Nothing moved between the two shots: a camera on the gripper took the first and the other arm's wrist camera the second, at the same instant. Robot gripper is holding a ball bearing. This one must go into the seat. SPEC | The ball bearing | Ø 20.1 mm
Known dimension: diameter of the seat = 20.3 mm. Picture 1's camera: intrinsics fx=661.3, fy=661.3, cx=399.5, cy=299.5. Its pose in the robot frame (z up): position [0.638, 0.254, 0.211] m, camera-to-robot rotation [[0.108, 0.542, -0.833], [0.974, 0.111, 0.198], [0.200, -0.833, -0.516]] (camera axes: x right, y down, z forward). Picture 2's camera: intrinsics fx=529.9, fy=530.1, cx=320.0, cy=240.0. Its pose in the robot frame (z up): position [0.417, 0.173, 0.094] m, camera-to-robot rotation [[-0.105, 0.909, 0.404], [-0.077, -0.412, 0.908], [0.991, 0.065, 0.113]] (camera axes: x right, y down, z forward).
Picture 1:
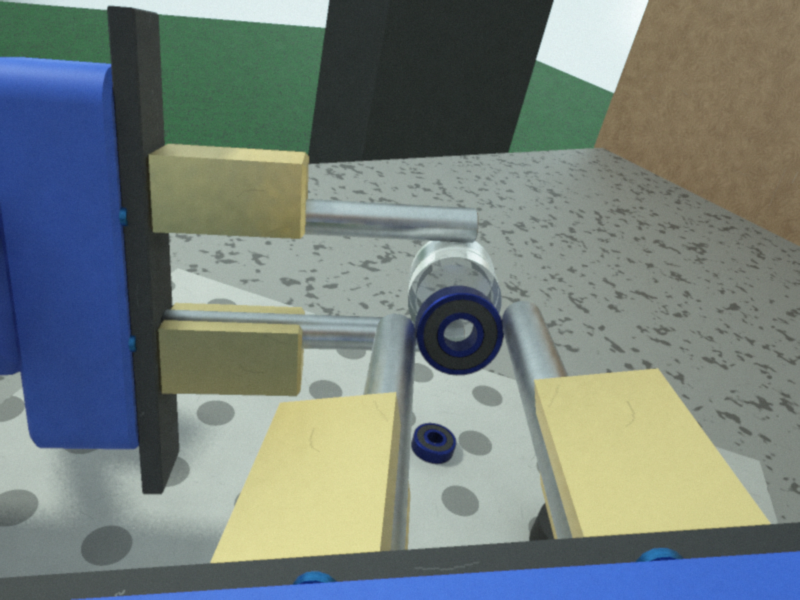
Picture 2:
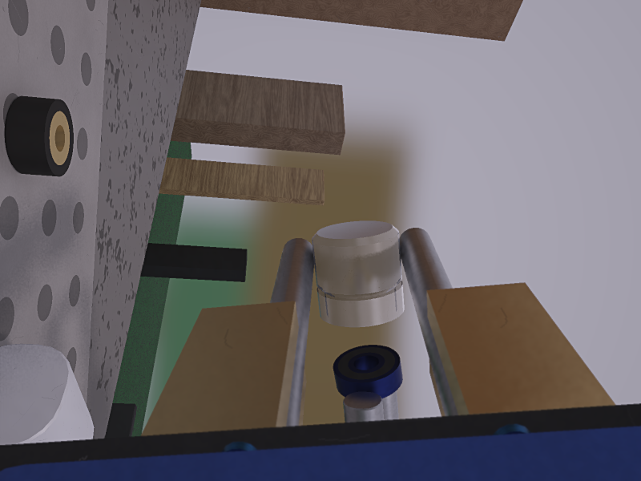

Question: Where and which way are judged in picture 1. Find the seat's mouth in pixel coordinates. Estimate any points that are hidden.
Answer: (454, 301)
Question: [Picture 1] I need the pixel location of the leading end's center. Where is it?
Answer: (456, 326)
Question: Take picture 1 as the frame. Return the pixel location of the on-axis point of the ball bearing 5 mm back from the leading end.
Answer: (459, 333)
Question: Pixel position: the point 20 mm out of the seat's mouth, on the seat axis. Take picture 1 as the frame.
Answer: (457, 331)
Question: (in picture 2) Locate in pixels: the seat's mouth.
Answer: (361, 310)
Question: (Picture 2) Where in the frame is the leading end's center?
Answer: (366, 362)
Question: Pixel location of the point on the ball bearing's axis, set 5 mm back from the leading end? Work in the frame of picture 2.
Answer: (368, 376)
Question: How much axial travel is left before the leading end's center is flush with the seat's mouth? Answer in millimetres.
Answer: 16.6 mm
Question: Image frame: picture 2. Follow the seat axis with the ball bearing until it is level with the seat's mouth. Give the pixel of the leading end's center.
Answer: (361, 310)
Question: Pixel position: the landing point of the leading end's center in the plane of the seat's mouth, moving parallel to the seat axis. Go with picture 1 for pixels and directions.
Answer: (454, 301)
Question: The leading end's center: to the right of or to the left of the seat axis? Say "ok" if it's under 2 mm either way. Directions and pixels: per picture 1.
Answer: ok
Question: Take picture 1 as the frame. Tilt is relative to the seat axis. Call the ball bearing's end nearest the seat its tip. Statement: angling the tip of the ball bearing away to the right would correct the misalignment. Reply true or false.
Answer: true
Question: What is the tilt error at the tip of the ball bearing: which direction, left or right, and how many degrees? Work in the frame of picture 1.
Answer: Left, 6°
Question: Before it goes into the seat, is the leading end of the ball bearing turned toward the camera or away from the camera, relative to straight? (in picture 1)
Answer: away
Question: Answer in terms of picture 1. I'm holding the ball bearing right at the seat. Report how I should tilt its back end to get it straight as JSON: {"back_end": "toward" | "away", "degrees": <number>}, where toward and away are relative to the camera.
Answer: {"back_end": "away", "degrees": 3}
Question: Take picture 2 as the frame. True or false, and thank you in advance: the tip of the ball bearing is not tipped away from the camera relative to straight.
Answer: True
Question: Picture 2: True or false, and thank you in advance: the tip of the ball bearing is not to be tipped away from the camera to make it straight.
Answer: False
